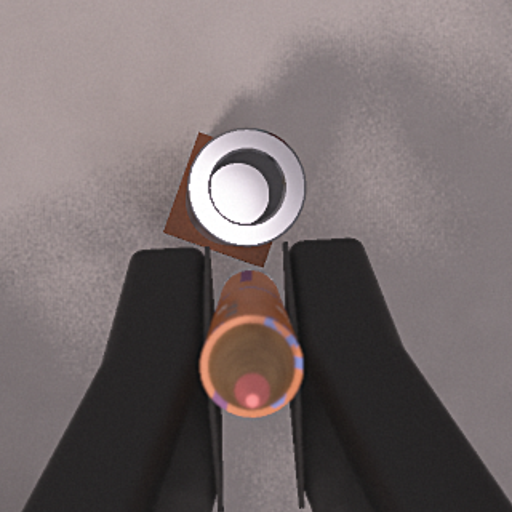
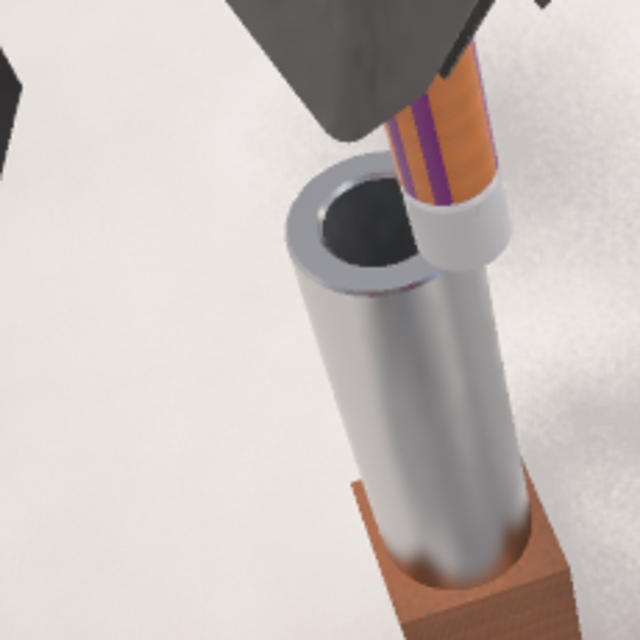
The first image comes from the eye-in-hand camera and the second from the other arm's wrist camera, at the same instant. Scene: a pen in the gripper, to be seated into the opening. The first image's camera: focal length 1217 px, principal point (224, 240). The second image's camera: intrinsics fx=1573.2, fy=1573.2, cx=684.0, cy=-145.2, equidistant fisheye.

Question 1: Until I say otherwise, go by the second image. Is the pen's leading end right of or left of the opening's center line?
Right

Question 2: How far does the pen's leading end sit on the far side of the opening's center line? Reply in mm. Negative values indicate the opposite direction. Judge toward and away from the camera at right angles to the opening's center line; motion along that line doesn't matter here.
-14.7

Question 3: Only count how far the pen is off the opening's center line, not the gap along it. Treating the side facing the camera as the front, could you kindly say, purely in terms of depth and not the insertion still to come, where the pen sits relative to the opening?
In front of it

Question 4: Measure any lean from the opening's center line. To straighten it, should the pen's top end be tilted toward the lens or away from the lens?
Away from the lens, 2.8 degrees.
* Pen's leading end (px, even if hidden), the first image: (249, 294)
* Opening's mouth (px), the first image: (247, 187)
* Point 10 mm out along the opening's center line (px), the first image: (250, 184)
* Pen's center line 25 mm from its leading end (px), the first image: (250, 308)
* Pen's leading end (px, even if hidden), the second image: (465, 239)
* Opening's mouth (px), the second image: (379, 218)
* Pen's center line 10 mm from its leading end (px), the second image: (447, 165)
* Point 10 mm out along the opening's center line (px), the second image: (362, 147)
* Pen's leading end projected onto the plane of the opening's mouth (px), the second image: (480, 320)
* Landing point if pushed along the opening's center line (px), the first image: (245, 291)

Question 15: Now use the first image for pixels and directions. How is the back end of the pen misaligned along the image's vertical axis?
Tilted down

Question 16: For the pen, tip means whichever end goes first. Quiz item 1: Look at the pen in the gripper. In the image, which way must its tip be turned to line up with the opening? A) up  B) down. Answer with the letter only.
B
